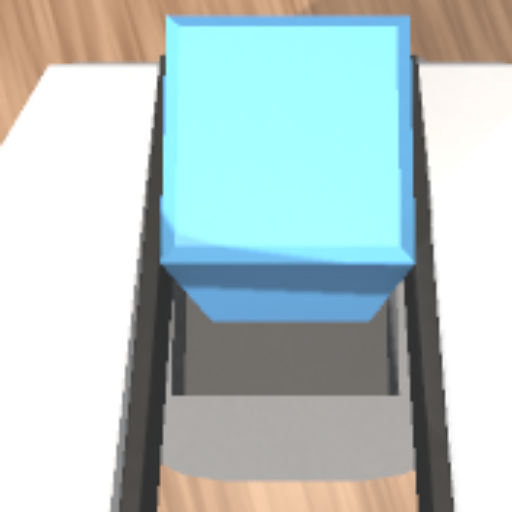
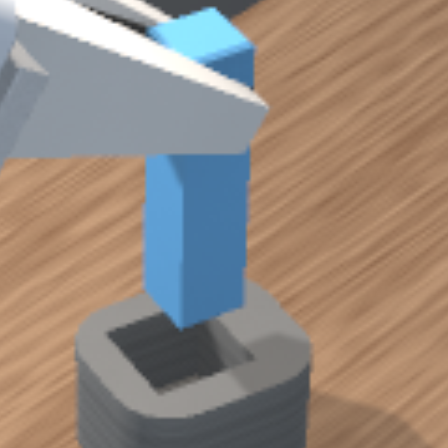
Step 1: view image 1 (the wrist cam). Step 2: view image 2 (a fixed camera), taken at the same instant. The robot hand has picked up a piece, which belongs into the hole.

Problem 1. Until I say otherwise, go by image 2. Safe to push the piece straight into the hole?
Yes. It's lined up and straight, so slide it straight in.

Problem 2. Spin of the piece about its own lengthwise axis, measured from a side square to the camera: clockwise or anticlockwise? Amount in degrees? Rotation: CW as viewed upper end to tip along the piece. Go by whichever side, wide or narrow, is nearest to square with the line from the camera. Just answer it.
anticlockwise, 31 degrees

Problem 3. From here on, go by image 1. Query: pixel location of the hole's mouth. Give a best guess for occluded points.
[285, 279]

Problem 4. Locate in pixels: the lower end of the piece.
[290, 241]

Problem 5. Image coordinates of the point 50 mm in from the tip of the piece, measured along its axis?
[288, 158]

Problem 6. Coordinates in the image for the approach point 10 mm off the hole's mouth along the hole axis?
[284, 271]

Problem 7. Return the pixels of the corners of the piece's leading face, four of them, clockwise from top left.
[223, 173], [358, 173], [359, 311], [221, 311]

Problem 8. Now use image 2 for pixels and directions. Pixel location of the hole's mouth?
[179, 345]

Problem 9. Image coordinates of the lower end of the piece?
[193, 301]

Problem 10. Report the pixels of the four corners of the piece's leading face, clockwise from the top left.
[149, 293], [204, 273], [237, 308], [181, 329]

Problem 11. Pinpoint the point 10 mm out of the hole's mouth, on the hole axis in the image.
[180, 304]

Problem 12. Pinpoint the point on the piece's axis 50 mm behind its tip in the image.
[199, 78]

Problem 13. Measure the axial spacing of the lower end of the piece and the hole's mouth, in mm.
10.3 mm

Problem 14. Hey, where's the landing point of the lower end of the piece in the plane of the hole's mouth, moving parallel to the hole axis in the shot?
[192, 343]

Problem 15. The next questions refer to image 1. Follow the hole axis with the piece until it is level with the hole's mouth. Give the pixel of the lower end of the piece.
[291, 252]

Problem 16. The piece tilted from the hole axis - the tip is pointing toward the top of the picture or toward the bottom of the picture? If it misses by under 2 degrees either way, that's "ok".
ok
